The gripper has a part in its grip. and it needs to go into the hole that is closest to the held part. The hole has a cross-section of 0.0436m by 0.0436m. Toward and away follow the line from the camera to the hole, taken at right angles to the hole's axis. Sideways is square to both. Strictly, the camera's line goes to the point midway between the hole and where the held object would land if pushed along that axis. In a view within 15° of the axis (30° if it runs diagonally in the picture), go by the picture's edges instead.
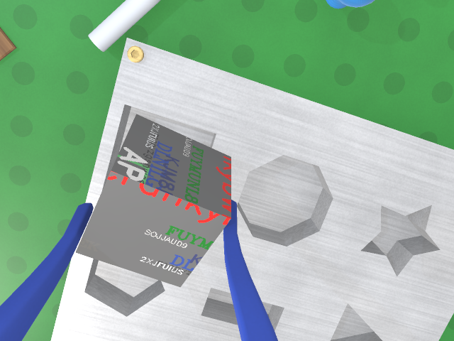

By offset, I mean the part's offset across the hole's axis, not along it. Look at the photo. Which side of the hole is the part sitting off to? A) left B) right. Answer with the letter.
B

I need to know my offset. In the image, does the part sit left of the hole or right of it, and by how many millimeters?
Right of it, 4.9 mm

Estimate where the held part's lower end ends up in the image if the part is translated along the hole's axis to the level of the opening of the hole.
(168, 166)

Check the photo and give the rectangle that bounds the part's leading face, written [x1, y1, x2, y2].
[103, 113, 231, 221]

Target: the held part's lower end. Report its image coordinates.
(165, 172)

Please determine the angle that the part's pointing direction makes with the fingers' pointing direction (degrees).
0 deg

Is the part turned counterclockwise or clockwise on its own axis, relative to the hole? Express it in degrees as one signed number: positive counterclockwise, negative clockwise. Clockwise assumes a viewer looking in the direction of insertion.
-10

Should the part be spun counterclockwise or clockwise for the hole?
Counterclockwise

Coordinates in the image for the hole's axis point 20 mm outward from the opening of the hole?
(151, 174)

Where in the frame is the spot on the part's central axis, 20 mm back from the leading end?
(158, 202)

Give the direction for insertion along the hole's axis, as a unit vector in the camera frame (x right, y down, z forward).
[-0.04, -0.25, 0.97]

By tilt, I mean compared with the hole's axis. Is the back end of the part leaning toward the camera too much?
No

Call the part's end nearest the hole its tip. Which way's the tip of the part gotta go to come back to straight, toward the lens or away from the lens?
Away

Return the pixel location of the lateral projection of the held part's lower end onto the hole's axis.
(154, 169)

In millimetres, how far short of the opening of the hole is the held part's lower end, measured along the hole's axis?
11.6 mm

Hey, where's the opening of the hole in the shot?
(158, 163)

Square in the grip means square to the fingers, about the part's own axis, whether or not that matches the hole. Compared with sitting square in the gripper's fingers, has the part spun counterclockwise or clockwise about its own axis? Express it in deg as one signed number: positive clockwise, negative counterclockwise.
30
